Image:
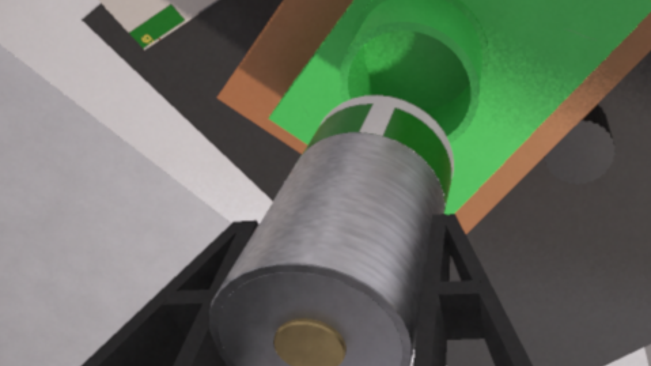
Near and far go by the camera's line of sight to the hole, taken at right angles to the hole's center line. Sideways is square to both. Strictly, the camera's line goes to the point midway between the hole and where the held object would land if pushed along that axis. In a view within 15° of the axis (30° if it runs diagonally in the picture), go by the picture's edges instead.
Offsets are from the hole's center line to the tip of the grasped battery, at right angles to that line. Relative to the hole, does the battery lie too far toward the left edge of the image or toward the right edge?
It lies too far toward the left edge.
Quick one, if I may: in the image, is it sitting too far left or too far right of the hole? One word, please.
left
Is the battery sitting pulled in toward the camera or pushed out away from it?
Pushed out away from the camera, 1.0 mm.
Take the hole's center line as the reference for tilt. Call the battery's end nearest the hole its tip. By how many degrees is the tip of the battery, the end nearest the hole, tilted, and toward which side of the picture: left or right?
2.3° to the right
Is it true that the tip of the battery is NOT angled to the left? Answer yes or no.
yes
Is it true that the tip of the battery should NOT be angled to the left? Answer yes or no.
no
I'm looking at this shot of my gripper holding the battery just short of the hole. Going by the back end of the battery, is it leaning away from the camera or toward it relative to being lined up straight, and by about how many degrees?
Away from the camera, 1.9°
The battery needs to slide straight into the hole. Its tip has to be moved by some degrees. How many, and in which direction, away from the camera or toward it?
1.9 degrees, away from the camera.
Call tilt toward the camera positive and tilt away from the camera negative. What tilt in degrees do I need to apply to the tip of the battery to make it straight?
-1.9°
